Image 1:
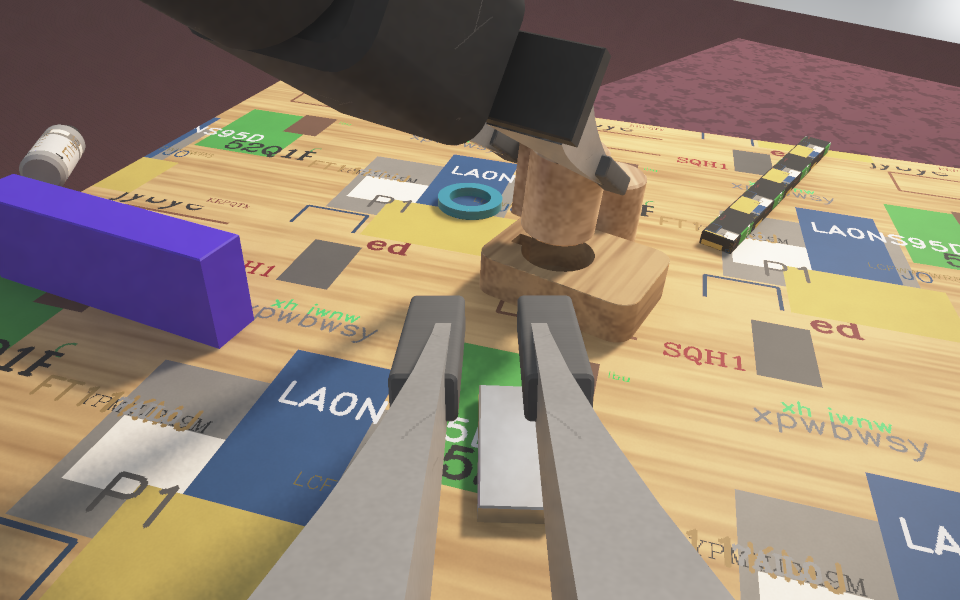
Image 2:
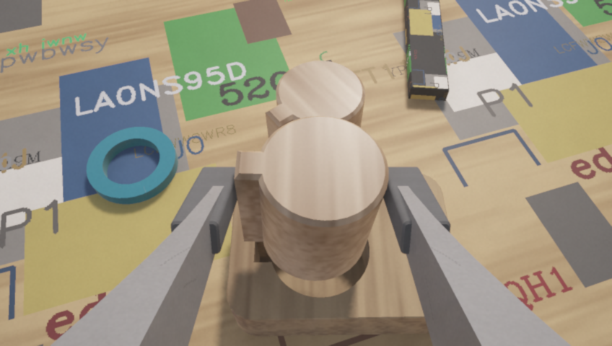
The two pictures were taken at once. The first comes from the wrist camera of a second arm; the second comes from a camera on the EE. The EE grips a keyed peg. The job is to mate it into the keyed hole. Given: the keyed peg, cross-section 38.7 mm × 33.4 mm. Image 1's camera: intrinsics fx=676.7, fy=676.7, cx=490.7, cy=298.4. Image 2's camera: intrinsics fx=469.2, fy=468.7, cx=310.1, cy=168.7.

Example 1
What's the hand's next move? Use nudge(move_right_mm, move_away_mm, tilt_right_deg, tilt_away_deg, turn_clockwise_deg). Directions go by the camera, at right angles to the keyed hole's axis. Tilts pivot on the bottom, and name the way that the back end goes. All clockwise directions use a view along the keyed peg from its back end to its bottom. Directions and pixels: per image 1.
nudge(1.6, -1.3, -2, 2, -1)
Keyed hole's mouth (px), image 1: (557, 251)
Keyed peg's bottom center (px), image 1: (557, 227)
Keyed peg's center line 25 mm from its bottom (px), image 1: (565, 177)
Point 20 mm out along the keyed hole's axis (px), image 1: (562, 213)
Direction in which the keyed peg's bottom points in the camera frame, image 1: [-0.09, 0.79, 0.60]
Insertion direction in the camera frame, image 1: [-0.06, 0.82, 0.57]
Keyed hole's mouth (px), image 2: (319, 248)
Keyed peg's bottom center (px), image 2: (314, 231)
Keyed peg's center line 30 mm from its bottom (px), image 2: (320, 184)
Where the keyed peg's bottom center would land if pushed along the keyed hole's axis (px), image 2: (314, 247)
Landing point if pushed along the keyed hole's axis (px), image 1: (554, 250)
